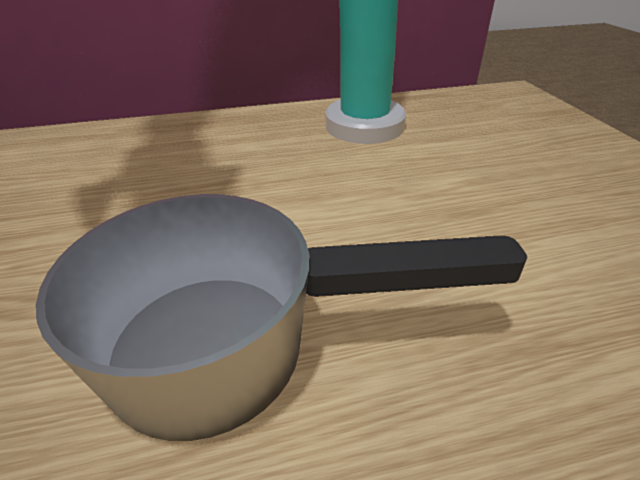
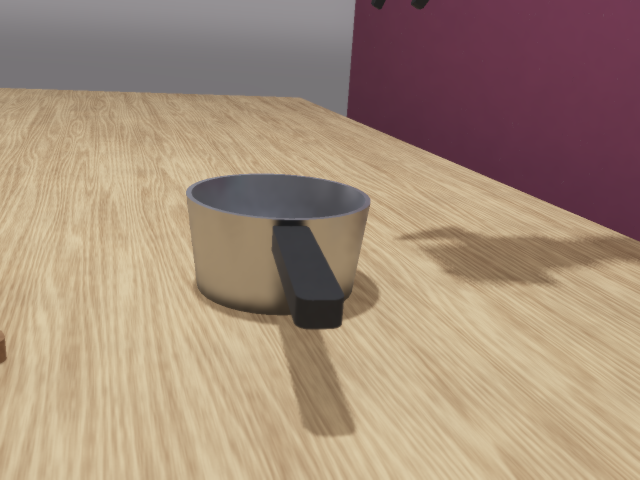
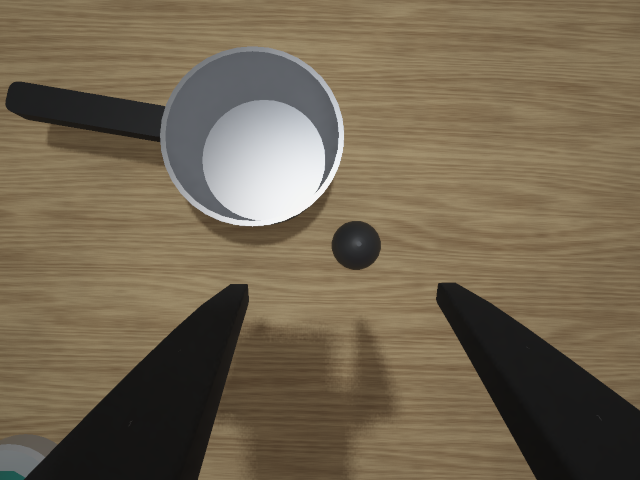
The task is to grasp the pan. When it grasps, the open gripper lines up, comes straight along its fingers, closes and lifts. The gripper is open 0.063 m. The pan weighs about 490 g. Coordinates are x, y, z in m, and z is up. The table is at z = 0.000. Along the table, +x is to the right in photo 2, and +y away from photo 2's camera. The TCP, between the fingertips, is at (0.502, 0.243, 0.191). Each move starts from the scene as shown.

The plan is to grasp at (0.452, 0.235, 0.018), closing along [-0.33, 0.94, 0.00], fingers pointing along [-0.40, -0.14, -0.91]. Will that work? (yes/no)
no

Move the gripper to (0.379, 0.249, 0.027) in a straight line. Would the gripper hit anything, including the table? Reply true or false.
true
